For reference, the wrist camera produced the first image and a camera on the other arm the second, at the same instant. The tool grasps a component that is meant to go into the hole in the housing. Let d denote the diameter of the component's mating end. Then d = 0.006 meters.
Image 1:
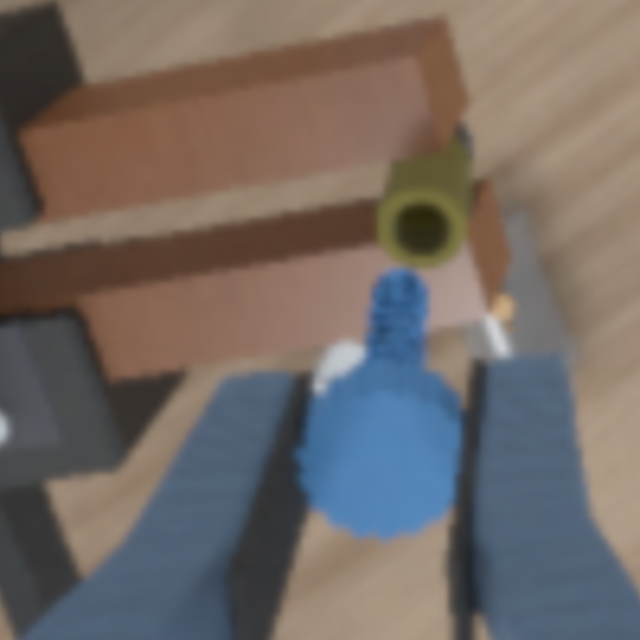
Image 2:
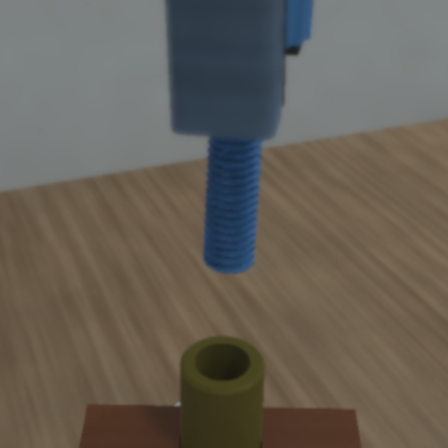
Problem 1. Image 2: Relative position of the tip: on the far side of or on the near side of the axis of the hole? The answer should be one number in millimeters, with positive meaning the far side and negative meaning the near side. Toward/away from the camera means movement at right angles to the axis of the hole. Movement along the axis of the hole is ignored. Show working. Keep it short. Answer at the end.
Image 2: tip at [228, 260], hole at [222, 361]
Image 1: tip at [400, 293], hole at [421, 229]
Let g be the gap along the axis, d the offset away from image 2's camera, and s the offset to the right in image 2
s ≈ 0.5 mm
In image 2 it looks 10.6 mm out along the axis: 0.77 g + 0.63 d = 10.6
In image 1 it looks -1.1 mm across the axis (right is positive): 0.92 d + 0.4 s = -1.1
Solving: g = 14.9 mm, d = -1.4 mm
So: -1.4
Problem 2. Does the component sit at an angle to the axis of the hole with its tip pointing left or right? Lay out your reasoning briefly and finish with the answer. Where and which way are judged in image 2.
Tip at [228, 260]
10 mm back along its center line: [233, 179]
If it were straight, that would be at [230, 181]
The difference has a component of 2.8 px right
At about 9.14 px/mm, that's 2.8 / 9.14 = 0.3 mm
Its tail end leans asin(0.3 / 10) = 2° that way, so its tip points left
So: Left
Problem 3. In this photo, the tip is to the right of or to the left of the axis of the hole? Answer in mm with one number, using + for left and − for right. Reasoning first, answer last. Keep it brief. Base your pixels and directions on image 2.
Tip at [228, 260], hole at [222, 361]
Gap along the axis ≈ 14.9 mm
Pushed straight in, it lands at [226, 369]
Its miss has a component of 4.0 px right
Scale that way ≈ 8.35 px/mm
Offset = 4.0 / 8.35 = 0.5 mm
So: -0.5
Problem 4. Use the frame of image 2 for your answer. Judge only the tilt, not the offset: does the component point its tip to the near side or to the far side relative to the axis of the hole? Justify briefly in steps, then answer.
If it were straight, the component would be seen about 57° from end-on
It's seen about 59° from end-on
Its tail end leans 59 - 57 = 2° to the far side, so its tip points to the near side
So: Near side
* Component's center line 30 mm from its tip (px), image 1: [386, 451]
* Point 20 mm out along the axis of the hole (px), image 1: [408, 307]
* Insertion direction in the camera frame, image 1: [-0.07, -0.29, 0.96]
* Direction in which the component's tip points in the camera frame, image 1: [-0.11, -0.31, 0.95]
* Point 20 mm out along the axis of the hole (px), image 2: [225, 214]
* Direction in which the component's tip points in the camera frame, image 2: [-0.05, 0.96, 0.28]
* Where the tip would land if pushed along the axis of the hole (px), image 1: [410, 236]
